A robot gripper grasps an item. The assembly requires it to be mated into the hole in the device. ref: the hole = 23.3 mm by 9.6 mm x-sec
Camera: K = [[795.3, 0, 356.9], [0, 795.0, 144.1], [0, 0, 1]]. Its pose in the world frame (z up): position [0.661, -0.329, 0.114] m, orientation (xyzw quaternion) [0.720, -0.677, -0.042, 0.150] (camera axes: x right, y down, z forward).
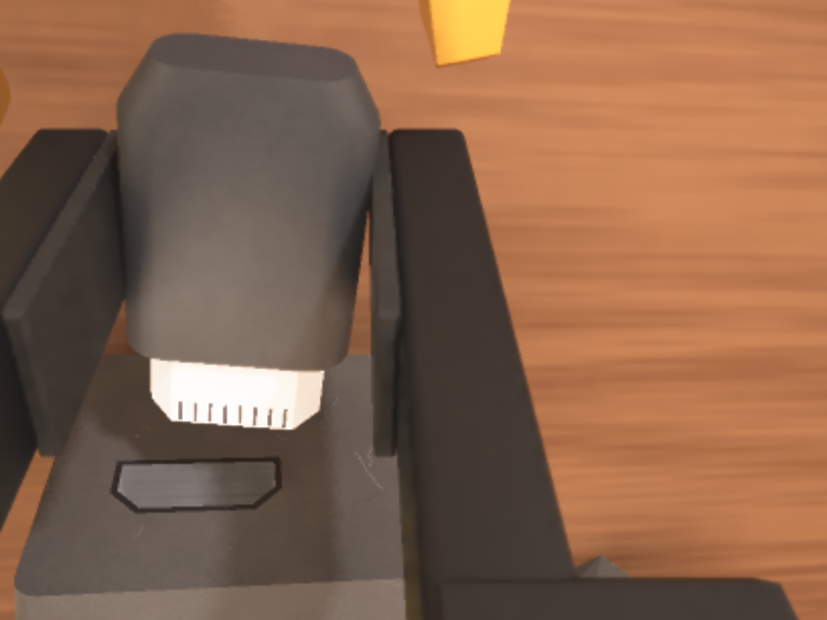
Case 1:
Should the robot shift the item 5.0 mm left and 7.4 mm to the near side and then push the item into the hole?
No. That move goes the wrong way. Tilt the item's tail end 14° to the far side, pivoting on its tip. Twist it 7° counterclockwise, as seen from its tail end. Shift the item 5.0 mm left and 7.4 mm to the far side. Then guide it straight in.
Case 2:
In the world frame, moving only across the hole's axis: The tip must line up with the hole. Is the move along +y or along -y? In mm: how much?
+y, 5.0 mm
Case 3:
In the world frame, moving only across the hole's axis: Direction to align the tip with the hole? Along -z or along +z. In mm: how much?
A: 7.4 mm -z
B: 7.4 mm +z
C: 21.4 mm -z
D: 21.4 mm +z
A
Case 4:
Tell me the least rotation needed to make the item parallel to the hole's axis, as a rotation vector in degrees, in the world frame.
[0, 14, 0]
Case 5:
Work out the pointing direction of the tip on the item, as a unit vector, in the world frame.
[-0.97, 0.00, -0.24]
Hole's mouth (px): (198, 484)
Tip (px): (236, 400)
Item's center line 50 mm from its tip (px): (253, 66)
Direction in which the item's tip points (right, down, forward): [-0.11, 0.87, 0.49]
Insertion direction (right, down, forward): [-0.08, 0.96, 0.26]
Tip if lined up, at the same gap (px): (201, 371)
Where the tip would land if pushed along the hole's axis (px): (231, 517)
